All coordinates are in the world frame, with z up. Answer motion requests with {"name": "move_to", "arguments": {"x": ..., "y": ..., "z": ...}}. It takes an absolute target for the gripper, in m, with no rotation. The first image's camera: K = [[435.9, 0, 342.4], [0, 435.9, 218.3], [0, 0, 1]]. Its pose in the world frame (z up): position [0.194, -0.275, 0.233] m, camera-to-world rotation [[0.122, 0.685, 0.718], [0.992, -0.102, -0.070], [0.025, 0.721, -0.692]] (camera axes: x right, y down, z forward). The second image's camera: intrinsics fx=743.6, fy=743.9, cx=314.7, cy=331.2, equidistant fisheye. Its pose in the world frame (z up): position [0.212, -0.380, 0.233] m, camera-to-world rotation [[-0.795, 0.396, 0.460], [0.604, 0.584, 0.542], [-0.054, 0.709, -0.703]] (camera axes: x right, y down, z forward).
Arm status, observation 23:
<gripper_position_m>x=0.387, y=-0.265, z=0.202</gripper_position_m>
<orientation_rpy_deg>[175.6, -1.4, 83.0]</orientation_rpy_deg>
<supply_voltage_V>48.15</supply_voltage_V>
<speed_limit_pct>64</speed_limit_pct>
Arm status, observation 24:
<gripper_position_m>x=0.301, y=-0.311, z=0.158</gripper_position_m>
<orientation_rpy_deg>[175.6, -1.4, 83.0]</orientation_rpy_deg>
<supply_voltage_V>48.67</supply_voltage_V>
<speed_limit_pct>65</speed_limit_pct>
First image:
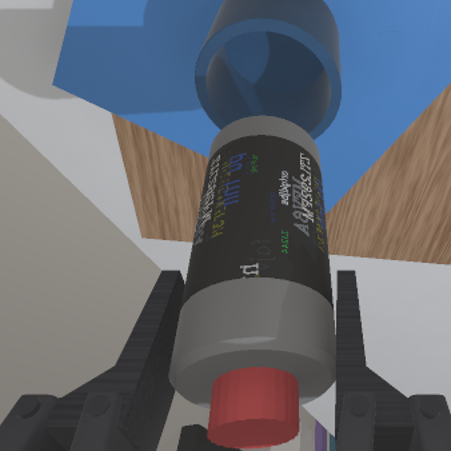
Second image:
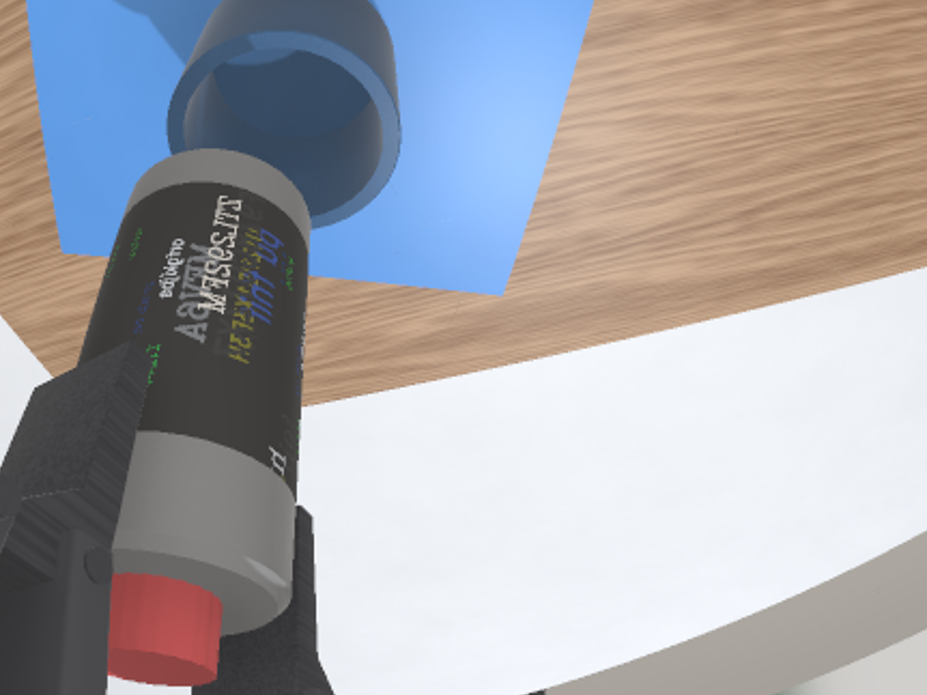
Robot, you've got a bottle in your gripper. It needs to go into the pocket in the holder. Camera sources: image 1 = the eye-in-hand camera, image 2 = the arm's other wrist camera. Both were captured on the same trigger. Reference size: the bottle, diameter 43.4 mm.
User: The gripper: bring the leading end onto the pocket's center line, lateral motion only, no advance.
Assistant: {"name": "move_to", "arguments": {"x": 0.287, "y": -0.309, "z": 0.158}}
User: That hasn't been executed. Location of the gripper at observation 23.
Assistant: x=0.387, y=-0.265, z=0.202
